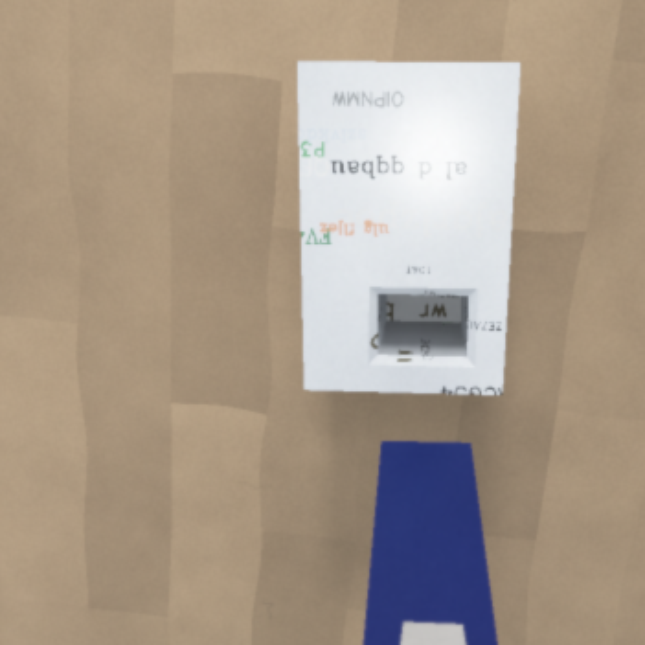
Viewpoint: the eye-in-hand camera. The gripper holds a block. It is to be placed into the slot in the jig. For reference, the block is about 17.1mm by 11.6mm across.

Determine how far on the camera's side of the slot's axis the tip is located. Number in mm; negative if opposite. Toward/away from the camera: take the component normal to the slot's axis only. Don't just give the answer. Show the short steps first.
Tip at [425, 466], slot at [422, 327]
Gap along the axis ≈ 11.5 mm
Pushed straight in, it lands at [425, 444]
Its miss has a component of 116.4 px farther from the camera
Scale that way ≈ 4.66 px/mm
Offset = 116.4 / 4.66 = 25.0 mm
Answer: -25.0

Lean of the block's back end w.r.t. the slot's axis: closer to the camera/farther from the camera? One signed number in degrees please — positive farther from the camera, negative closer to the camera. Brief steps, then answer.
If it were straight, the block would be seen about 24° from end-on
It's seen about 31° from end-on
Its back end leans 31 - 24 = 7° farther from the camera, so its tip points closer to the camera
Answer: +7
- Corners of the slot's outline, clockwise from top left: [377, 295], [469, 297], [466, 359], [376, 357]
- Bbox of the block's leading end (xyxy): [384, 441, 467, 490]
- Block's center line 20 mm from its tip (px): [426, 527]
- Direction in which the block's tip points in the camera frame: [0.04, -0.39, 0.92]
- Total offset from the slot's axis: 25.0 mm
